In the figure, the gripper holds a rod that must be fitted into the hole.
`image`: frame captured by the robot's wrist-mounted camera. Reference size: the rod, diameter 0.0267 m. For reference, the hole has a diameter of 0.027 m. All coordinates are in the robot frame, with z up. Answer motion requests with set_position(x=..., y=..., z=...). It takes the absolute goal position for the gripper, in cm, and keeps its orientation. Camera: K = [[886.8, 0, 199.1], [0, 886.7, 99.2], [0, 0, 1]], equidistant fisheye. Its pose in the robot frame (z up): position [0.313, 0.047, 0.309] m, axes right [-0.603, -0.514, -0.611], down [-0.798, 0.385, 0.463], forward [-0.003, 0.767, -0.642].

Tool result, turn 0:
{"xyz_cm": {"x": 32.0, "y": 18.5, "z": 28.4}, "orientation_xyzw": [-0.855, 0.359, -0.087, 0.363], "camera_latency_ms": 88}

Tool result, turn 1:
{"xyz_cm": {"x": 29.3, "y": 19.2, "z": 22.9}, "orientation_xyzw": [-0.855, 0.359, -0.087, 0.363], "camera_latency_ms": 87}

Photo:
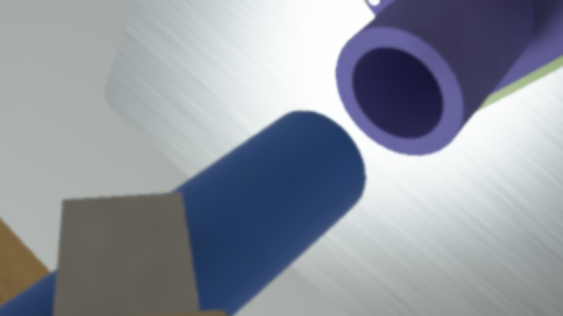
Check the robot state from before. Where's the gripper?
{"x": 29.3, "y": 19.2, "z": 22.9}
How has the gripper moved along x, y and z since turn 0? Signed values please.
{"x": -2.7, "y": 0.7, "z": -5.5}
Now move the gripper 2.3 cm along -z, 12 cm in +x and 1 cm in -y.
set_position(x=41.3, y=18.2, z=20.6)
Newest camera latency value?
87 ms
